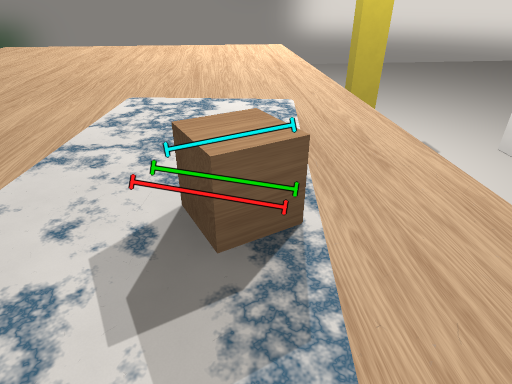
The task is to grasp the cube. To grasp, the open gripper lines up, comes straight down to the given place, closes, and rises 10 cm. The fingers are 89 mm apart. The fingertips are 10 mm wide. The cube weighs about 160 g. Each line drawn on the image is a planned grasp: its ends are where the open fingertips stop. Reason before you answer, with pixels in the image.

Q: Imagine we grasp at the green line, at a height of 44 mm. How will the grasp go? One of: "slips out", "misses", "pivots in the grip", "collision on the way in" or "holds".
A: Open fingertips: [153, 167] and [295, 189]
Way in: clear.
The fingers overlap it by 20 mm from their tips.
They meet a corner or a slope.
That's too steep for friction to hold.
Answer: slips out
